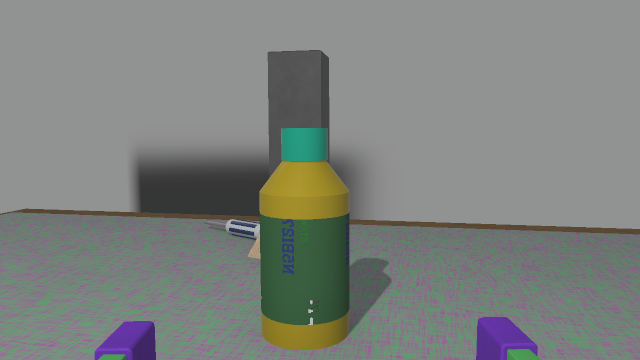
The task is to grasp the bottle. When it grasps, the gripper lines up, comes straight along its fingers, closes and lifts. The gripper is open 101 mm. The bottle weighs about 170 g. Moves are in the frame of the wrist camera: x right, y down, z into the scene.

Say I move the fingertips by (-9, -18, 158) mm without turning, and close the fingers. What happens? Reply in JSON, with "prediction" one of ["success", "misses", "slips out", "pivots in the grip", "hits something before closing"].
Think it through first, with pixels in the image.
Open fingertips: (227, 240) and (381, 238)
Their height above the table: 55 mm
Way in: clear.
The fingers overlap it by 43 mm from their tips.
Width at the pads: 54 mm
Once gripped, the pads press on it head-on.
Weight: about 170 g
Center of mass: (304, 247)
The pads can hold that.
Answer: {"prediction": "success"}
